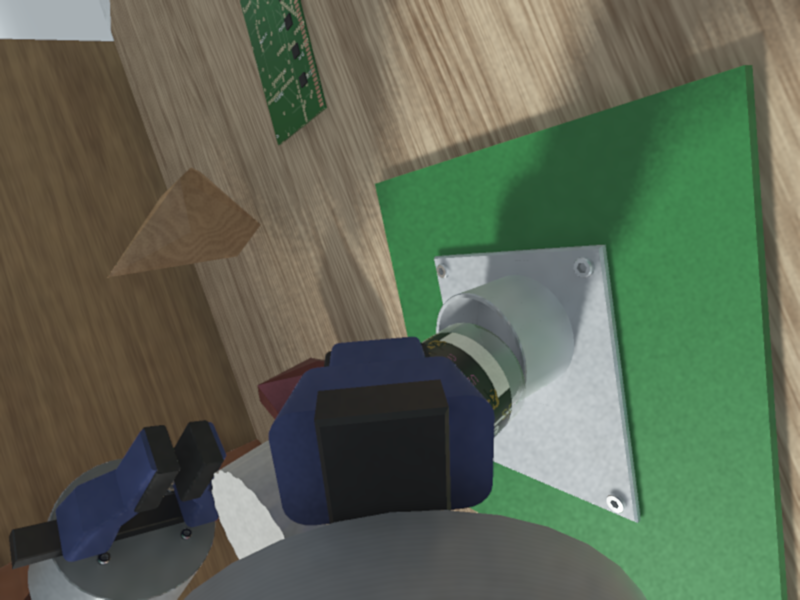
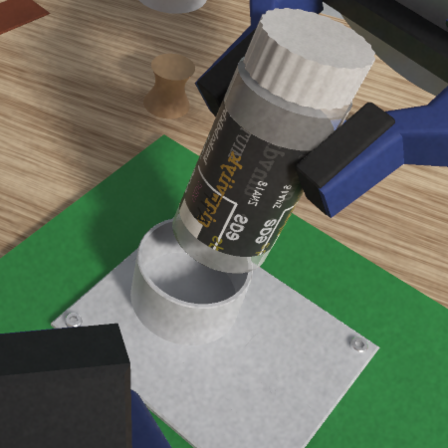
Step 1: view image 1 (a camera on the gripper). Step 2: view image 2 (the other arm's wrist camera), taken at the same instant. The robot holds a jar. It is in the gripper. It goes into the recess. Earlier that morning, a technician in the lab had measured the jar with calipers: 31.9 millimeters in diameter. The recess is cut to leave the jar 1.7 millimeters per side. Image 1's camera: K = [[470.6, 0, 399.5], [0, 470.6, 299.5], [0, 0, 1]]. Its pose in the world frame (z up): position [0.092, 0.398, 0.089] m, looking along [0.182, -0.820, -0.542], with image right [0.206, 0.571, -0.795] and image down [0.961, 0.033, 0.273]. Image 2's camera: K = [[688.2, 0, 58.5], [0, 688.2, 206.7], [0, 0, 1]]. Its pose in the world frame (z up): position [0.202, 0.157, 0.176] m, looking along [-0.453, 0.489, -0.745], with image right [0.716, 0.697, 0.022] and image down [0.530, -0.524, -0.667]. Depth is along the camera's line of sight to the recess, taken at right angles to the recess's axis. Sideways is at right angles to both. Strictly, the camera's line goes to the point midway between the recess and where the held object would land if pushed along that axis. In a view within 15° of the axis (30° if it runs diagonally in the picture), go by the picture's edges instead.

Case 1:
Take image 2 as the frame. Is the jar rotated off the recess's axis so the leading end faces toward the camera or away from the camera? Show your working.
If it were straight, the jar would be seen about 41° from end-on
It's seen about 51° from end-on
Its tail end leans 51 - 41 = 10° away from the camera, so its leading end points toward the camera
Final answer: Toward
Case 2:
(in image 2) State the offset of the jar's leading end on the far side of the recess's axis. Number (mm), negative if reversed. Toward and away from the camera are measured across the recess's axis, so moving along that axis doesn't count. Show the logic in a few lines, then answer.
Image 2: leading end at x=217, y=240, recess at x=194, y=259
Image 1: leading end at x=479, y=371, recess at x=476, y=352
Let g be the gap along the axis, d the offset away from image 2's camera, and s the offset to the right in image 2
s ≈ 5.3 mm
In image 2 it looks 8.0 mm out along the axis: 0.63 g + 0.77 d - 0.01 s = 8.0
In image 1 it looks 1.7 mm out along the axis: 0.78 g - 0.63 d = 1.7
Solving: g = 6.4 mm, d = 5.2 mm
Final answer: 5.2
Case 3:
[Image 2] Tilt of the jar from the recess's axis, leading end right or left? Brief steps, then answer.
Leading end at x=217, y=240
50 mm back along its center line: x=278, y=117
If it were straight, that would be at x=252, y=126
The difference has a component of 22.6 px right
At about 3.71 px/mm, that's 22.6 / 3.71 = 6.1 mm
Its tail end leans asin(6.1 / 50) = 7° that way, so its leading end points left
Final answer: Left
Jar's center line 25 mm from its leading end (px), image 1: x=426, y=412
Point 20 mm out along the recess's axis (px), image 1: x=427, y=375
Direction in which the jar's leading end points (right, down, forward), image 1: [0.66, -0.32, 0.68]
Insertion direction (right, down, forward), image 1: [0.79, -0.27, 0.54]
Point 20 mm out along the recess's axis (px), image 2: x=205, y=220
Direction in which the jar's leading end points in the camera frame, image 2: [-0.19, 0.73, 0.66]
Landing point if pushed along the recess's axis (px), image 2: x=213, y=252
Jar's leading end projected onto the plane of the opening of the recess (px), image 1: x=494, y=363
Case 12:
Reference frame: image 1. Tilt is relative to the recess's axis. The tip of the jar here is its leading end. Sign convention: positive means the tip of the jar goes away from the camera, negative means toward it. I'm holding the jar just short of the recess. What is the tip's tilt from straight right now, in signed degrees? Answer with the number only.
9
